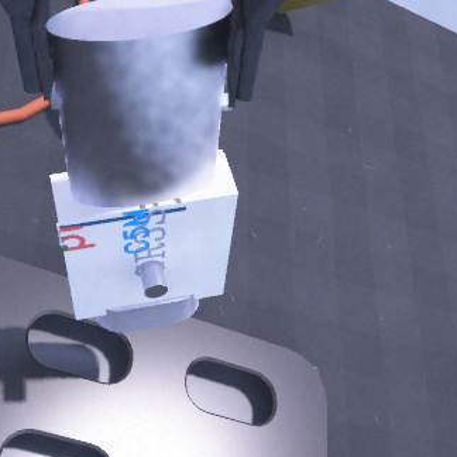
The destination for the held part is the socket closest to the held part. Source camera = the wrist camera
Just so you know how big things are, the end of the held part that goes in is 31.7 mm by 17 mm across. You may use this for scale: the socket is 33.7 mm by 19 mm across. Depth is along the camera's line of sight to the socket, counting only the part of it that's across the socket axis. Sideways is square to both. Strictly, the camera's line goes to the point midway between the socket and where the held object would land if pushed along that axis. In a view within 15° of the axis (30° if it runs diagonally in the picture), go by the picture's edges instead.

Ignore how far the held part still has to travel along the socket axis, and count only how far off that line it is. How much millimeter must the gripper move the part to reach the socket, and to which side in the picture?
7.0 mm to the left
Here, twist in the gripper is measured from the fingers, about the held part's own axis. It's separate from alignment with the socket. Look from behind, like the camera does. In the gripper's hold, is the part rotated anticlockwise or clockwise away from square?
It's rotated anticlockwise by 14 degrees.
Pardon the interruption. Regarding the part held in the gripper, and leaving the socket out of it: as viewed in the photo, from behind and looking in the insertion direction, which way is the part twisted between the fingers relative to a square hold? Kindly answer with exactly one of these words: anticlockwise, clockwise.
anticlockwise
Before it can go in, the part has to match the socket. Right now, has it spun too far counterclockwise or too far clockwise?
counterclockwise
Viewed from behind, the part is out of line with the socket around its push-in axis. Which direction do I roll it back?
Clockwise
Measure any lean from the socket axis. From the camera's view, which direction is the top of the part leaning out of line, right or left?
Left
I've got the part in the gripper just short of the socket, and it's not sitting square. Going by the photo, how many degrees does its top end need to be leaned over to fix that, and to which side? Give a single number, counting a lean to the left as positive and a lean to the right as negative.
-21°
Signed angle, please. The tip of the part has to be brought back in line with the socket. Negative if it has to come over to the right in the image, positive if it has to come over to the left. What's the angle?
21°
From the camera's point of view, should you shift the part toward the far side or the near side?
The near side
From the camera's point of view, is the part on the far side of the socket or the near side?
The far side
